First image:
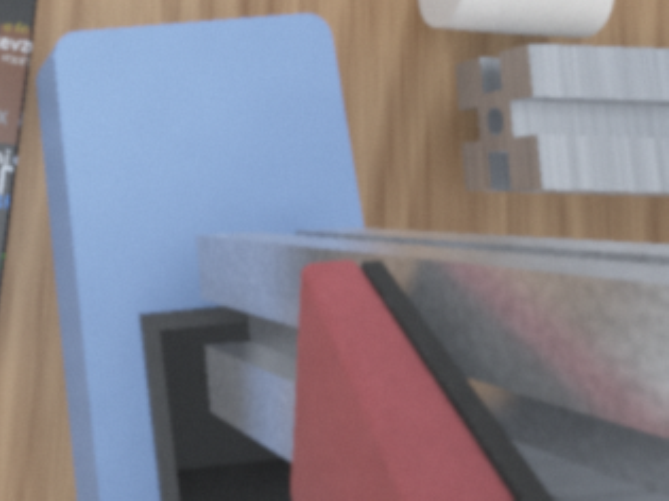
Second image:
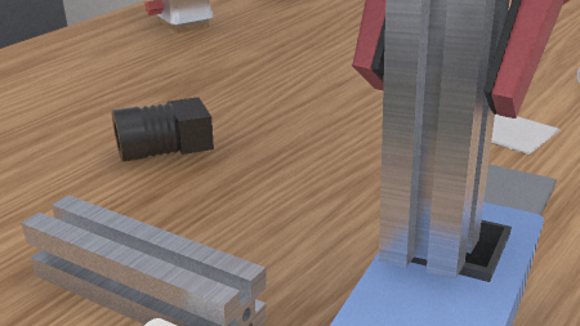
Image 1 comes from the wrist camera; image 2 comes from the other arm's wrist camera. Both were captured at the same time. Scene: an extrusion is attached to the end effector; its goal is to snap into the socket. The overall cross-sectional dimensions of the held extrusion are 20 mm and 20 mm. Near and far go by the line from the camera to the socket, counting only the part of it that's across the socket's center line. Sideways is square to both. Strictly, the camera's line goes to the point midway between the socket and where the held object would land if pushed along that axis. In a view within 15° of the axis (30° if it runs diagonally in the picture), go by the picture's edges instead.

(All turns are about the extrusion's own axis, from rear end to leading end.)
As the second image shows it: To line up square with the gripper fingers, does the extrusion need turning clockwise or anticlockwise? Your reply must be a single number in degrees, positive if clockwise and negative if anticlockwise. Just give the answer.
-3

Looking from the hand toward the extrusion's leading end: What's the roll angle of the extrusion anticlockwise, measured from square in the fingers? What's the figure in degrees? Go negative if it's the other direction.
-3
